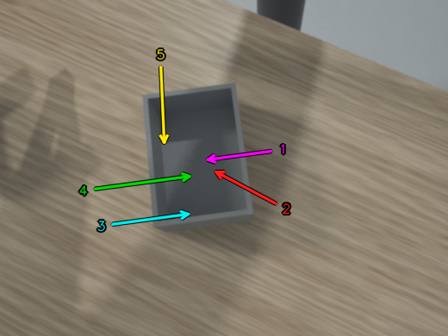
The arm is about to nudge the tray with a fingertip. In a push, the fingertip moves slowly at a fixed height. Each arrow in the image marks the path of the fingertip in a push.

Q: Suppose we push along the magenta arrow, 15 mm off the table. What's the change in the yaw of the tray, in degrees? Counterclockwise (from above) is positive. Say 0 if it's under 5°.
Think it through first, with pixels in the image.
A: The push goes from (271, 151) to (207, 159).
In the image, it goes mostly left.
The center of mass is at (200, 161).
The push's line passes through the center of mass.
Pushing left, through the center of mass, slides it with almost no turn.
Answer: 0
